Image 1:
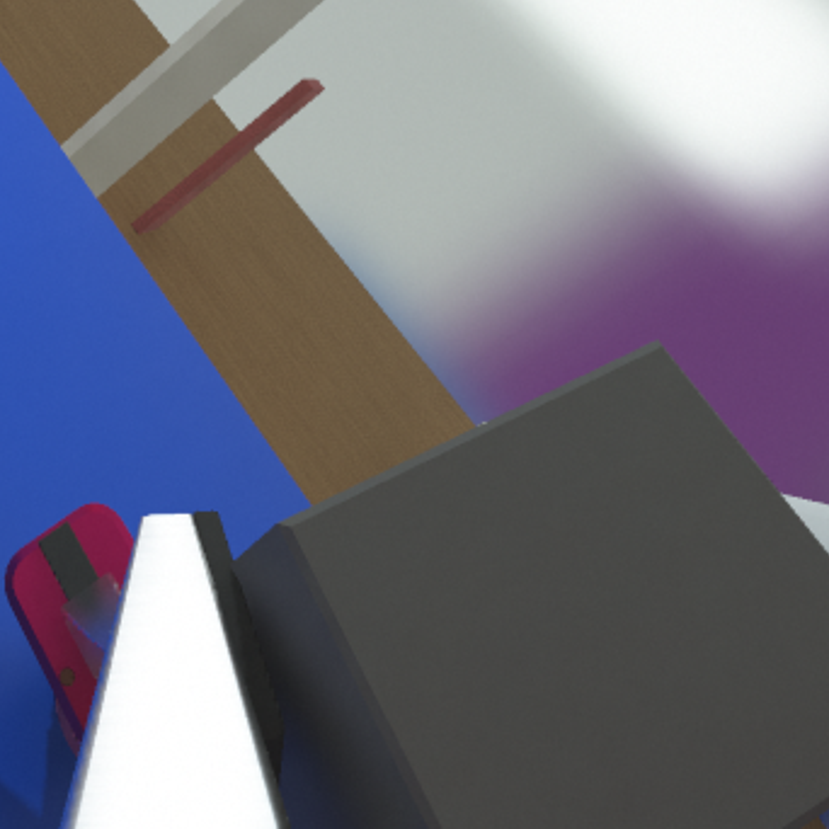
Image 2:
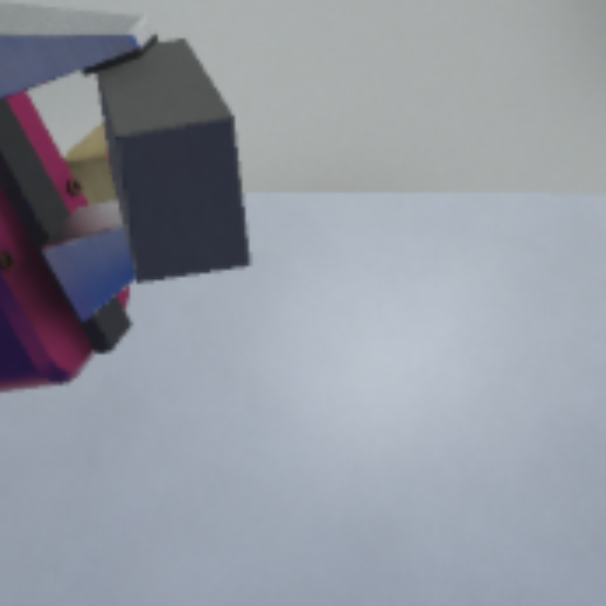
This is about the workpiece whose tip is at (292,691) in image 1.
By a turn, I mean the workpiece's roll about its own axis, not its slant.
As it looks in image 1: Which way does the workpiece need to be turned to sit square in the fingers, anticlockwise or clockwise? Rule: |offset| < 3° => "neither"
clockwise
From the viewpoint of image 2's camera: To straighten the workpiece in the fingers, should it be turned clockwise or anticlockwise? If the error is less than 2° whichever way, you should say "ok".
anticlockwise
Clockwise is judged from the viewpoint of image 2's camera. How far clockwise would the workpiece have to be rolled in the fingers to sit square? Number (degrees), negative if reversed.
-19.1
